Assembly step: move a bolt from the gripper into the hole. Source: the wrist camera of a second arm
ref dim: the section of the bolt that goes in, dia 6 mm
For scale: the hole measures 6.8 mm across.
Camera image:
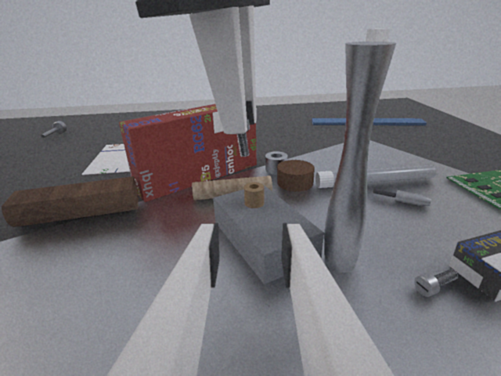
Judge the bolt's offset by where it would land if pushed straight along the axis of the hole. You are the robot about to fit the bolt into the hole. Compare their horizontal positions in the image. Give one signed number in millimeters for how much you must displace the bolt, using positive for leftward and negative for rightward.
-5 mm

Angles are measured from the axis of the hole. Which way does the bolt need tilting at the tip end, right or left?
Left

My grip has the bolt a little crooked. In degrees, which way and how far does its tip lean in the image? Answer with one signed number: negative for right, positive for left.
-6°

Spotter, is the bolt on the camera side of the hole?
No

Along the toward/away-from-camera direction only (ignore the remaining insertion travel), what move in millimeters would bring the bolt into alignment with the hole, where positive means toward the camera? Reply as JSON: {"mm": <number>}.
{"mm": 3}
